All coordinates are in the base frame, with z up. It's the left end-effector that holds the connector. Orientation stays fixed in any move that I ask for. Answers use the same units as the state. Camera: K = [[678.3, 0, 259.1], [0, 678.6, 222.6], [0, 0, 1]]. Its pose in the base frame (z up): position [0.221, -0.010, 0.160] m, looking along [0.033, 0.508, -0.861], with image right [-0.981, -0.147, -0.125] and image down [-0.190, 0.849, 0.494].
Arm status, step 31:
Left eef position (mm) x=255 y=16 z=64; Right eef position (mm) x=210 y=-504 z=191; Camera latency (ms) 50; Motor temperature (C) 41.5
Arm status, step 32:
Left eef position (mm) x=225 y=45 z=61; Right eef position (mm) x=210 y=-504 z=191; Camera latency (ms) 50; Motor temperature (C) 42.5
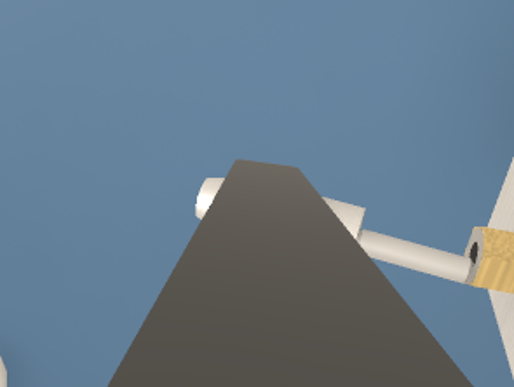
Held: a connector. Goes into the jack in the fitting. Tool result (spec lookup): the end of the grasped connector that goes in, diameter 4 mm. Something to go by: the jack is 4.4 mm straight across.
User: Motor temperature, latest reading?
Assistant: 42.5 C
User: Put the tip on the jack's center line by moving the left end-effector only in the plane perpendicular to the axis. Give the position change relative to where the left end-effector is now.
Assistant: x=0 y=-1 z=-3
